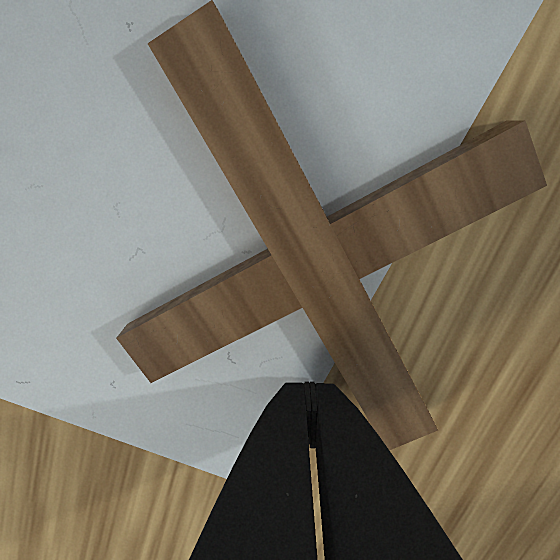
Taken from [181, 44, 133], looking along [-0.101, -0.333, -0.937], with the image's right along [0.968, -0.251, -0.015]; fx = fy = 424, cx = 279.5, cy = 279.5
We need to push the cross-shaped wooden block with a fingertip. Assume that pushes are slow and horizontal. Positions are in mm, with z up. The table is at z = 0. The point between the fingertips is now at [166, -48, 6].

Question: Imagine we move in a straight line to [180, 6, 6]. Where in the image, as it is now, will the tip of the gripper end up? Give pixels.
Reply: [313, 247]

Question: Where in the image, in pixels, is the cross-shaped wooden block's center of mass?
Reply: [314, 262]

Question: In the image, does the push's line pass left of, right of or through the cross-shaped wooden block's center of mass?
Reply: Through it

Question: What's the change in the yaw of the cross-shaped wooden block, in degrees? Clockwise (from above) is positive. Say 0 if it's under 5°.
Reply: 0
